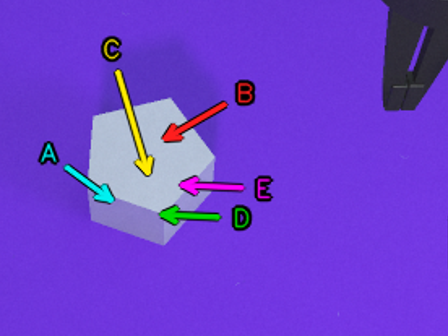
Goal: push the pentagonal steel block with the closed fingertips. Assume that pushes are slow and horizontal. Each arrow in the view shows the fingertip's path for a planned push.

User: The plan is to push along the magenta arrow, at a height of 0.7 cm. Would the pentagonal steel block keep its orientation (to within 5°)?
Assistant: Yes
